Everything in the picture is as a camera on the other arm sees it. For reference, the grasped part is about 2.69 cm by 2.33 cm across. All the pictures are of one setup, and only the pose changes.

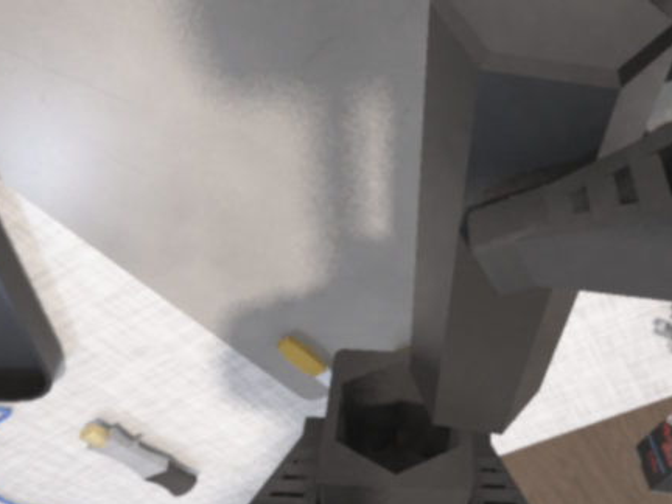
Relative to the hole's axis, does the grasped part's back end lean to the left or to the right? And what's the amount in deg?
left, 0.1 deg
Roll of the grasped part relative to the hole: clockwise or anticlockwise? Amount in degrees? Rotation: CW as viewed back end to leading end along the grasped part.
anticlockwise, 22.2 deg
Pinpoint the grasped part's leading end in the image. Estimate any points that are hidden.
[473, 383]
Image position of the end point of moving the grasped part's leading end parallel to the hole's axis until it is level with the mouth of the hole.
[469, 400]
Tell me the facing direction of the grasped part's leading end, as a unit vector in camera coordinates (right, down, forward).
[-0.06, 0.55, 0.83]
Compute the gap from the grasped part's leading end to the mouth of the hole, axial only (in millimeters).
6.0 mm

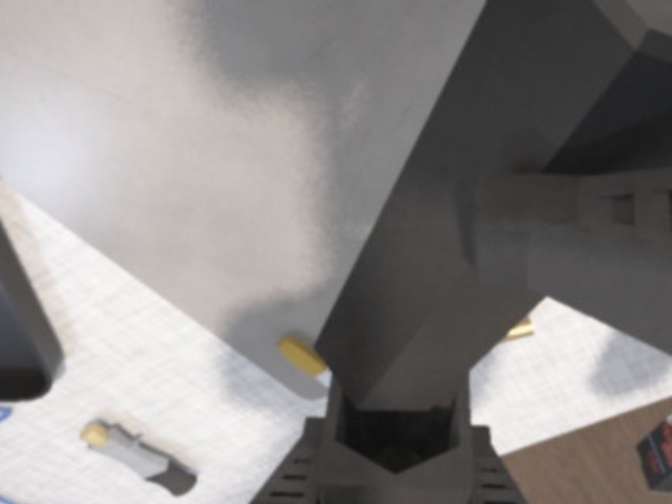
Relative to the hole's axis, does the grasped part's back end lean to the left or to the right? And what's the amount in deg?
right, 18.9 deg
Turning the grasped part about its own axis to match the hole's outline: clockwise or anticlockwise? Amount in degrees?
anticlockwise, 17.4 deg
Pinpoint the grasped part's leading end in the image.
[383, 353]
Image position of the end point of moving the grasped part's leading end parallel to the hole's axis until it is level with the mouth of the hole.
[382, 411]
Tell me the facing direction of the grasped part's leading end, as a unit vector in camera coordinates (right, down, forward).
[-0.39, 0.42, 0.82]
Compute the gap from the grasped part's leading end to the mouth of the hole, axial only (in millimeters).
18.3 mm

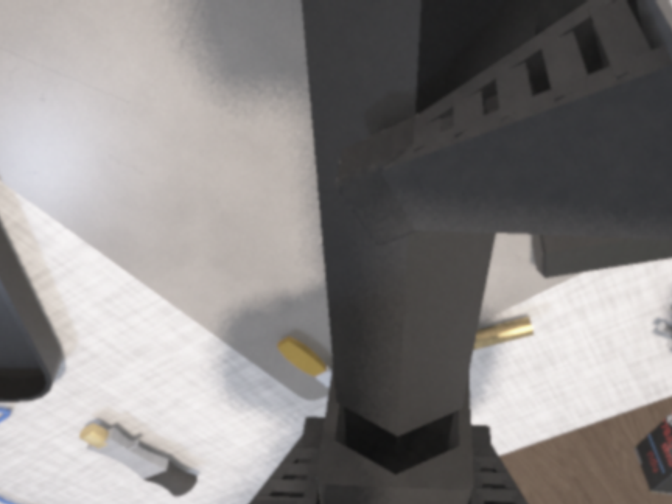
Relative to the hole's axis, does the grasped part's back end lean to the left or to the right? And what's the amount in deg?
0.0 deg
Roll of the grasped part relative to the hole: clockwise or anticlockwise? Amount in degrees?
0.0 deg
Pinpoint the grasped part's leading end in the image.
[400, 380]
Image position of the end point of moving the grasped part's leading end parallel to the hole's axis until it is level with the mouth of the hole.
[398, 413]
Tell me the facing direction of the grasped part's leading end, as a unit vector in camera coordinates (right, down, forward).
[-0.07, 0.63, 0.78]
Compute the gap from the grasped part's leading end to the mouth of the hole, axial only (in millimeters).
11.2 mm

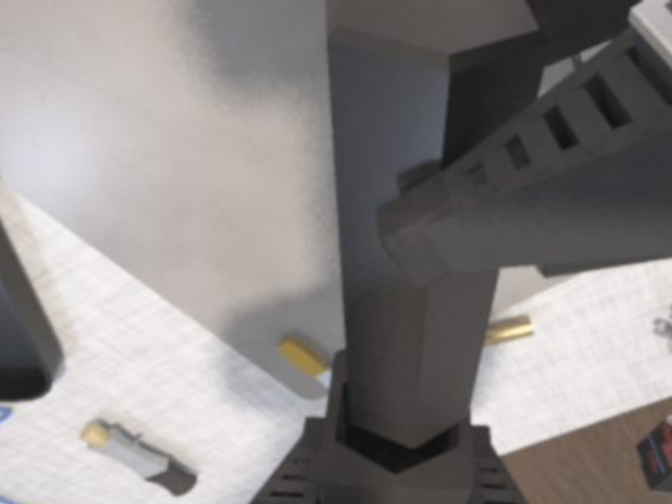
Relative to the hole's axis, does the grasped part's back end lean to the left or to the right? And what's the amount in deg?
0.0 deg
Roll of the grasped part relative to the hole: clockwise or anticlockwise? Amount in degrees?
anticlockwise, 7.4 deg
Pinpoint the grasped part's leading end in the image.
[406, 395]
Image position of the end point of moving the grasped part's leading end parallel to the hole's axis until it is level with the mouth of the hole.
[405, 406]
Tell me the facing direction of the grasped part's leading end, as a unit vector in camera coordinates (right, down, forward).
[-0.07, 0.61, 0.79]
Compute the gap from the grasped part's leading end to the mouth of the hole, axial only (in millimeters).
4.1 mm

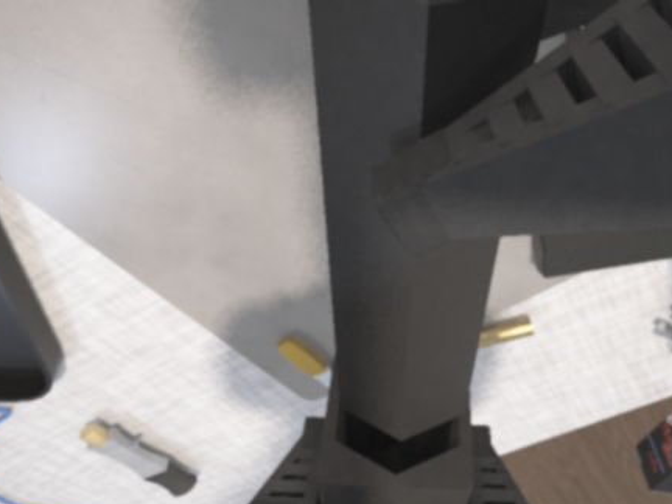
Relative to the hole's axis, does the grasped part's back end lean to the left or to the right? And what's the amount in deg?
0.0 deg
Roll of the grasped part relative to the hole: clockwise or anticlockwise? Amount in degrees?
0.0 deg
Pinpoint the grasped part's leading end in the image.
[403, 385]
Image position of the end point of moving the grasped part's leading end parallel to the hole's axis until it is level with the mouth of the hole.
[402, 414]
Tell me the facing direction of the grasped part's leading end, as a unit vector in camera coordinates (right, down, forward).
[-0.07, 0.63, 0.78]
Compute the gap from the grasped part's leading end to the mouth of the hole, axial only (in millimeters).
9.9 mm
